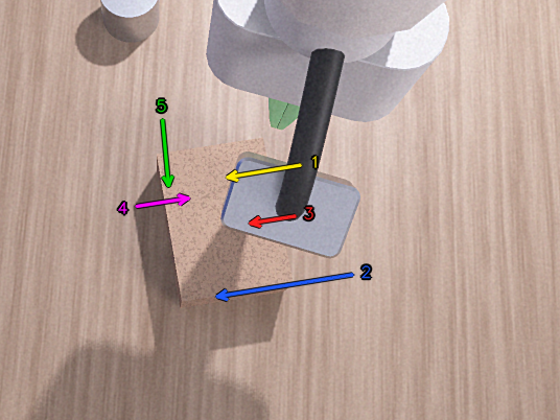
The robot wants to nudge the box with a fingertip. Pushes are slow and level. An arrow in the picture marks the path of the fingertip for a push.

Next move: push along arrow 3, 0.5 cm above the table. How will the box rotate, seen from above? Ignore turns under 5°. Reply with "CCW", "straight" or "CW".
straight
